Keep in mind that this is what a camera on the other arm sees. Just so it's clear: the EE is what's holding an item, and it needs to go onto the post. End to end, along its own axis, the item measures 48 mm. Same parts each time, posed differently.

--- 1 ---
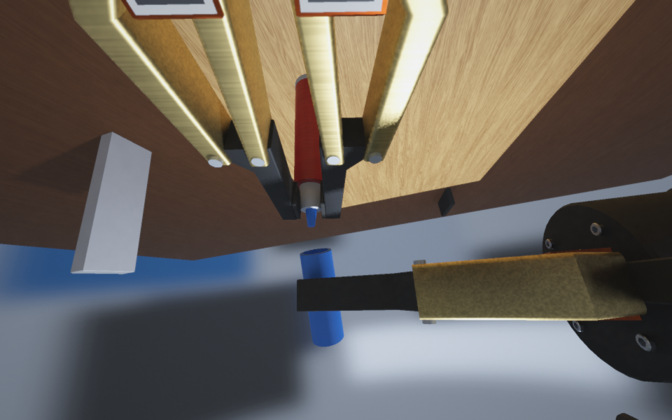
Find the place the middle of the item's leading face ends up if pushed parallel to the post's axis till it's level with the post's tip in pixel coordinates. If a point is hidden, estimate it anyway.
(315, 227)

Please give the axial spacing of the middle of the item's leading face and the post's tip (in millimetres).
13.8 mm

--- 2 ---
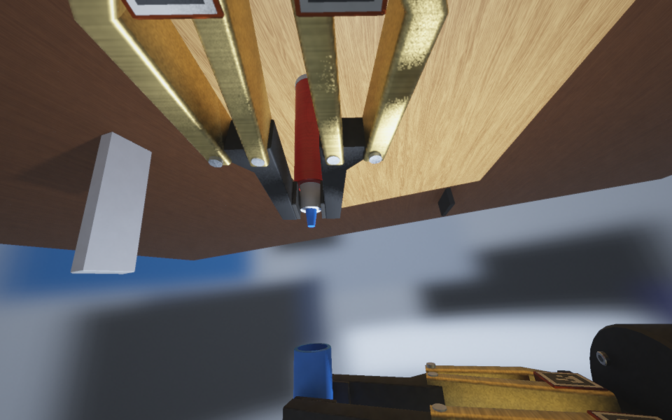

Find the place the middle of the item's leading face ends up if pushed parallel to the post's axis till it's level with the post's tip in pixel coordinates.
(311, 226)

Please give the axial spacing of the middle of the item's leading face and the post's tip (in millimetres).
60.0 mm

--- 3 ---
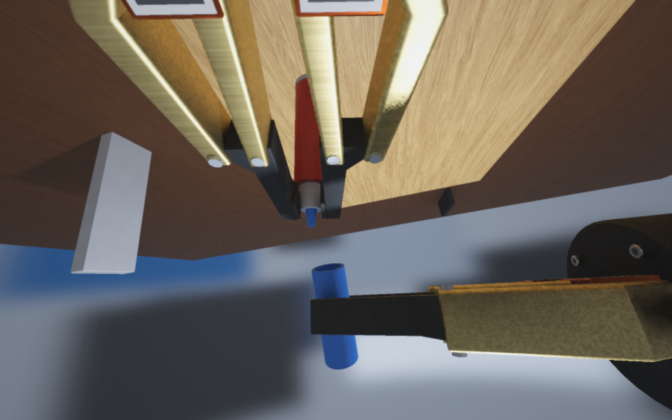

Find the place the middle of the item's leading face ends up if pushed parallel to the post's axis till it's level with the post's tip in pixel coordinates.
(326, 225)

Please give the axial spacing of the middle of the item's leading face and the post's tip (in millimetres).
23.0 mm

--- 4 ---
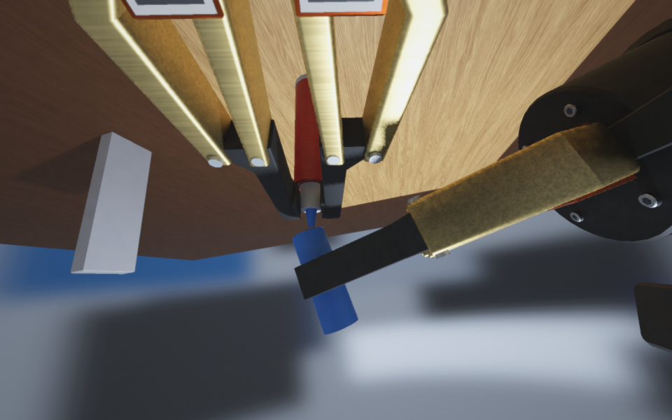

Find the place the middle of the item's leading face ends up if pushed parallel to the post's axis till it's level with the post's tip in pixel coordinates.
(307, 224)

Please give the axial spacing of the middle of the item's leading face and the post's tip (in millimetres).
5.3 mm

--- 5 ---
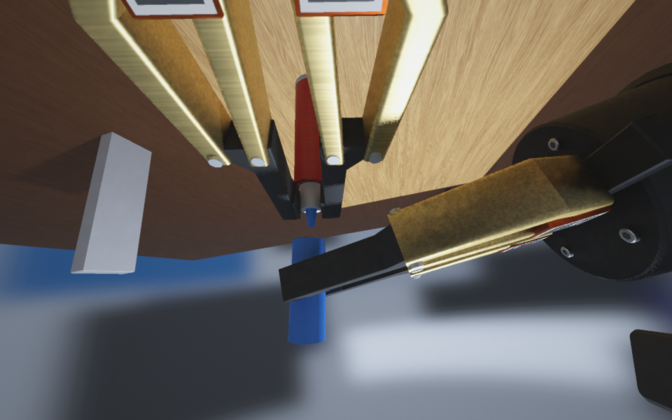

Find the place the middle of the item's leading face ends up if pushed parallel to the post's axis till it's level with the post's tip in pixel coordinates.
(309, 225)

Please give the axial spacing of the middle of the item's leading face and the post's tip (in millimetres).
8.2 mm

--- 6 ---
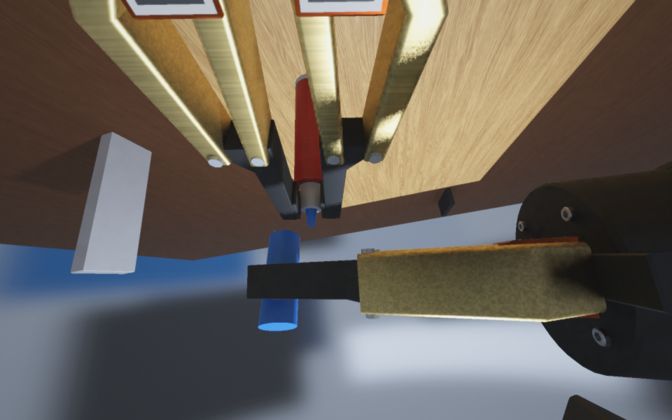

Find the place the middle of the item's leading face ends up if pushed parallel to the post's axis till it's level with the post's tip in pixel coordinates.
(285, 231)

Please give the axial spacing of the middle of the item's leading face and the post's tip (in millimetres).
3.8 mm

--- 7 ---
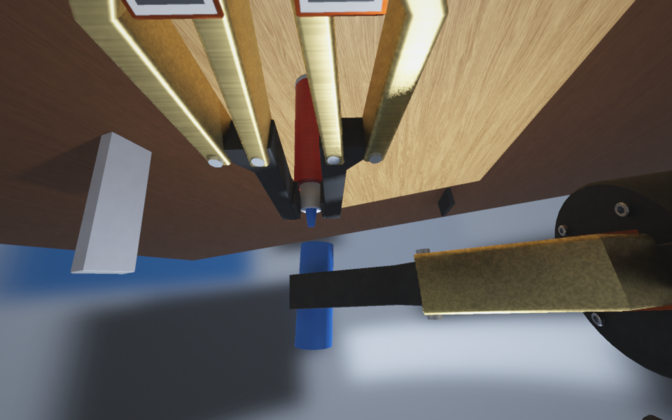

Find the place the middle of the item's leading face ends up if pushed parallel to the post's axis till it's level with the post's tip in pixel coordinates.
(317, 225)

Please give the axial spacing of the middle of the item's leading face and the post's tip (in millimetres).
10.7 mm

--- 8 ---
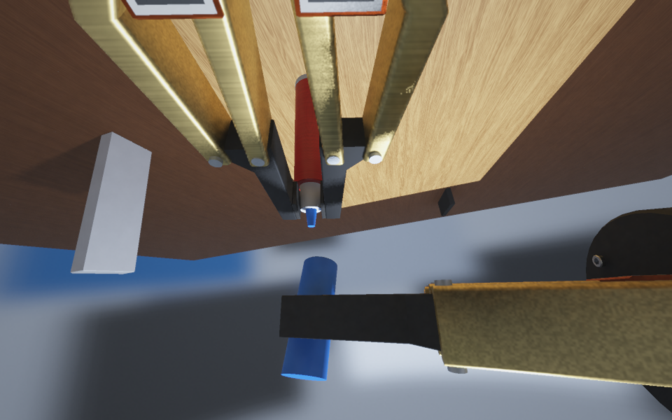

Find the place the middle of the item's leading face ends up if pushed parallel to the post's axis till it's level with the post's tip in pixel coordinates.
(319, 224)

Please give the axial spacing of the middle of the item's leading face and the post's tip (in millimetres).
21.6 mm
